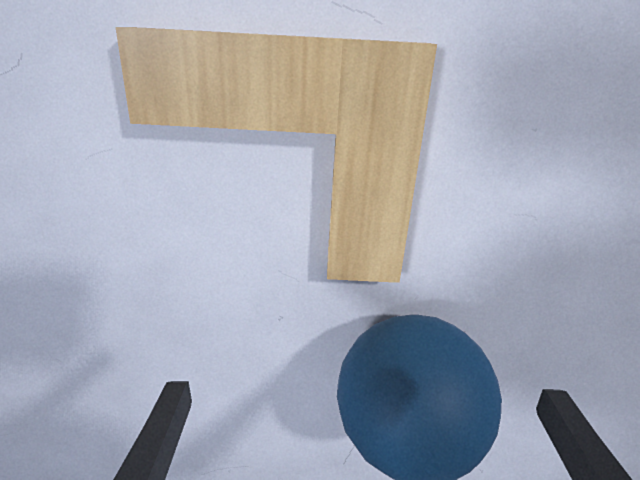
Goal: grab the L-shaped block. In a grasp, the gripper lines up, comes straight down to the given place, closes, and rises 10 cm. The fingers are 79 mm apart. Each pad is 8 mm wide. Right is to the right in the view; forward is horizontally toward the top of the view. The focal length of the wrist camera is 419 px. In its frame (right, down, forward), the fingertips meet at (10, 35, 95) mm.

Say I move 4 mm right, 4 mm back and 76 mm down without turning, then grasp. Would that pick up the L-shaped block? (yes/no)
yes

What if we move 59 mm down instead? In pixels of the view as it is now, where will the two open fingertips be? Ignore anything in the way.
(239, 262) and (463, 266)

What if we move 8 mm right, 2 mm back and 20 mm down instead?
(242, 339) and (534, 346)

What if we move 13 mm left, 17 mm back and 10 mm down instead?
(161, 406) and (456, 413)
